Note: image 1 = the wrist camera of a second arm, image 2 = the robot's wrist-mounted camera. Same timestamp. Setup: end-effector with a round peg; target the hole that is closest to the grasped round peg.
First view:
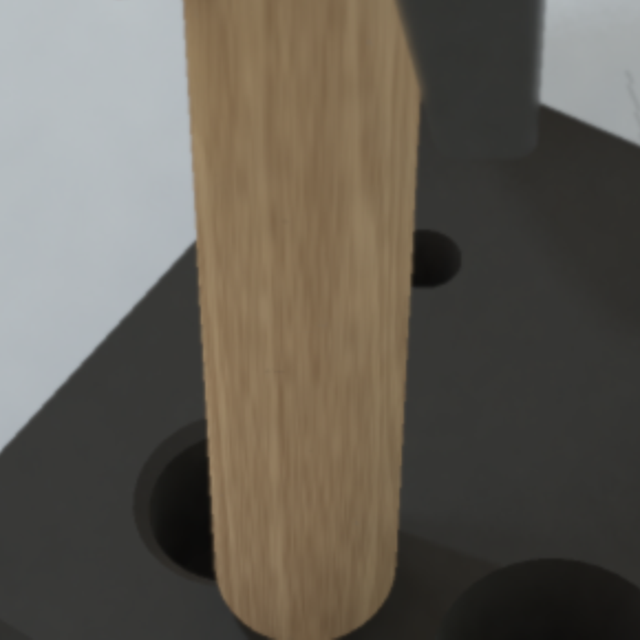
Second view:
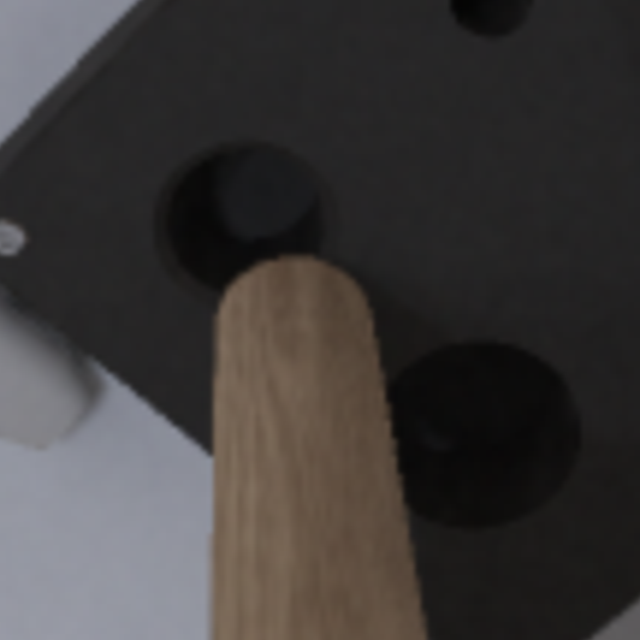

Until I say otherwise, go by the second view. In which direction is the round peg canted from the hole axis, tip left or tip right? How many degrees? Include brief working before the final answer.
Tip at [294, 329]
50 mm back along its center line: [309, 533]
If it were straight, that would be at [304, 532]
The difference has a component of 5.8 px right
At about 11.04 px/mm, that's 5.8 / 11.04 = 0.5 mm
Its back end leans asin(0.5 / 50) = 1° that way, so its tip points left
=> Left, 1 degree

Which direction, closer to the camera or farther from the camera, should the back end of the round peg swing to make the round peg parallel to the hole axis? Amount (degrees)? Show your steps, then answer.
Tip at [294, 329]
50 mm back along its center line: [309, 533]
If it were straight, that would be at [304, 532]
The difference has a component of 1.9 px farther from the camera
At about 9.66 px/mm, that's 1.9 / 9.66 = 0.2 mm
Its back end leans asin(0.2 / 50) = 0° that way
=> 0 degrees

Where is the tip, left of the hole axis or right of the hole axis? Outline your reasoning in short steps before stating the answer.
Tip at [294, 329], hole at [246, 227]
Gap along the axis ≈ 3.5 mm
Pushed straight in, it lands at [293, 318]
Its miss has a component of 45.4 px right
Scale that way ≈ 8.82 px/mm
Offset = 45.4 / 8.82 = 5.1 mm
=> Right

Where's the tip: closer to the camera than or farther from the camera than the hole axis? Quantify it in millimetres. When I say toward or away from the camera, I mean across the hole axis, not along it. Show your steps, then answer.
The second view: tip at [294, 329], hole at [246, 227]
The first view: tip at [306, 560], hole at [235, 496]
Let g be the gap along the axis, d the offset away from the second view's camera, and s the offset to the right in the second view
s ≈ 5.2 mm
In the second view it looks 11.7 mm out along the axis: 0.32 g + 0.95 d - 0.04 s = 11.7
In the first view it looks -6.8 mm out along the axis: 0.56 g - 0.82 d + 0.1 s = -6.8
Solving: g = 3.5 mm, d = 11.3 mm
=> Farther, 11.3 mm
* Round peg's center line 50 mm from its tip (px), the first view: [305, 219]
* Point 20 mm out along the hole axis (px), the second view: [245, 288]
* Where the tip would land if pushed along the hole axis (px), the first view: [306, 580]

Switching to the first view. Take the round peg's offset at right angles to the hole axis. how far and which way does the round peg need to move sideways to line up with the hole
6.8 mm left

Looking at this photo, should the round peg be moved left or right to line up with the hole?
It should be moved left.
